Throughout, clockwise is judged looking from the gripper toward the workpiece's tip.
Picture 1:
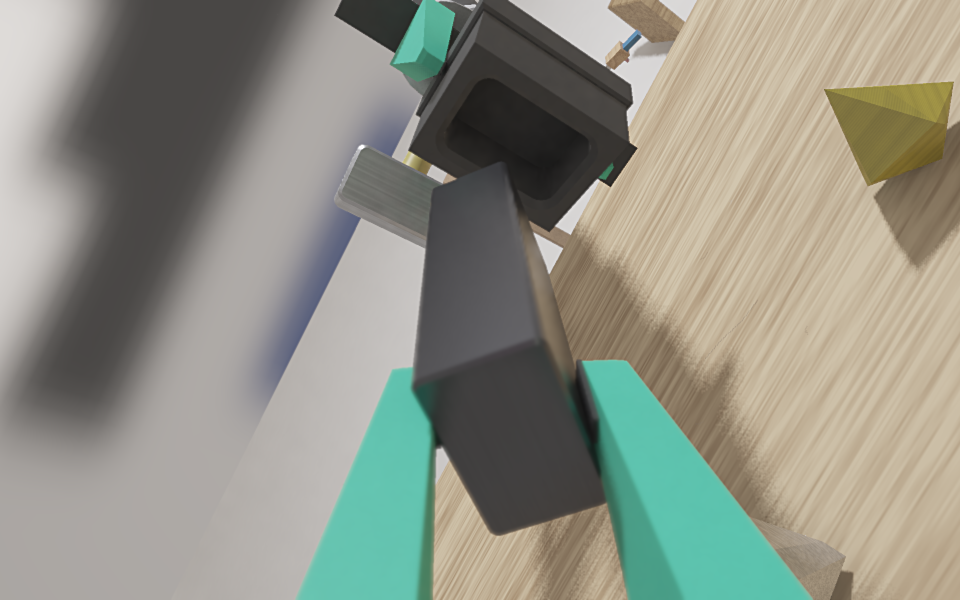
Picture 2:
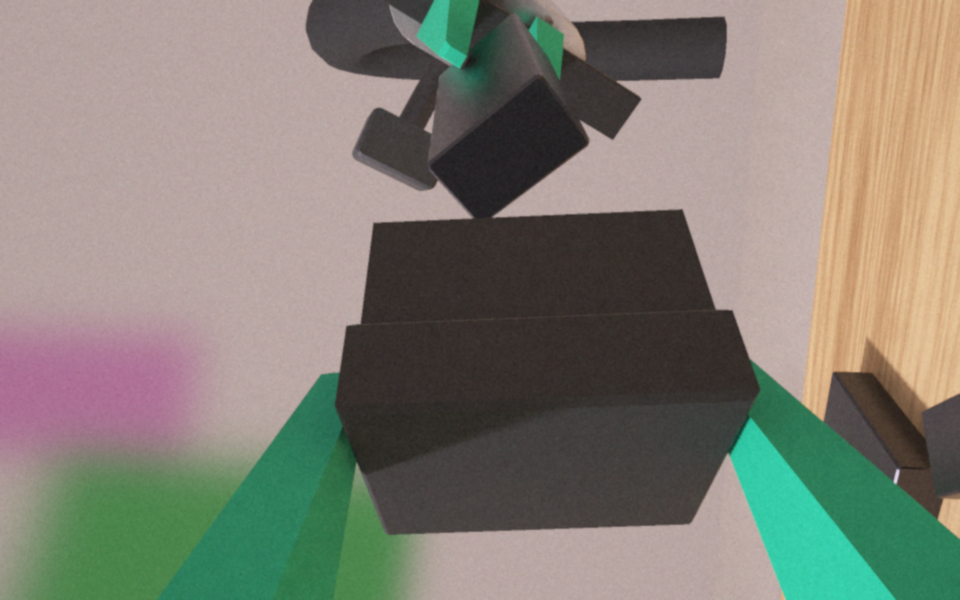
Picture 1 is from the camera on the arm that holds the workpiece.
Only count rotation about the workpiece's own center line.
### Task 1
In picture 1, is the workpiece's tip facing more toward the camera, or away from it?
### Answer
away
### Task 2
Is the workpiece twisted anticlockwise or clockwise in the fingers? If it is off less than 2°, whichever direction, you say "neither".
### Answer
anticlockwise
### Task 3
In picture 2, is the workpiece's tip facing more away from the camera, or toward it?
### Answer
toward
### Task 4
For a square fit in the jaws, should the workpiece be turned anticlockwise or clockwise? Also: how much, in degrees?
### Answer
clockwise, 21°
